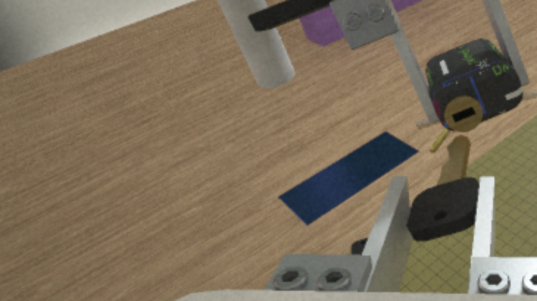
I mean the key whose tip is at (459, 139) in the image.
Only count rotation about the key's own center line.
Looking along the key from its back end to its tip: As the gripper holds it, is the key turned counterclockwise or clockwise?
counterclockwise

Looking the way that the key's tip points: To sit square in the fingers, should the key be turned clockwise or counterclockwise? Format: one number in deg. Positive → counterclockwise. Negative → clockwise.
-20
